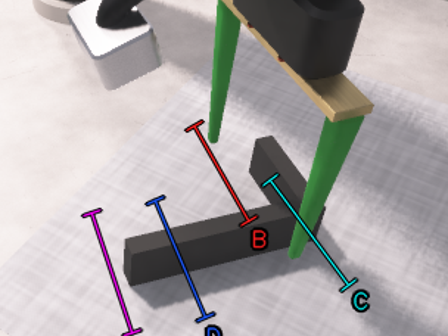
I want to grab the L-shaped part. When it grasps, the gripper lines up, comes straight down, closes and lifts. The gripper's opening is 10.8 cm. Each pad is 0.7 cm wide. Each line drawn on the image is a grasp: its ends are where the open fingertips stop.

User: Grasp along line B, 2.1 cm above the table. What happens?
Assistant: A finger hits the L-shaped part on the way in.
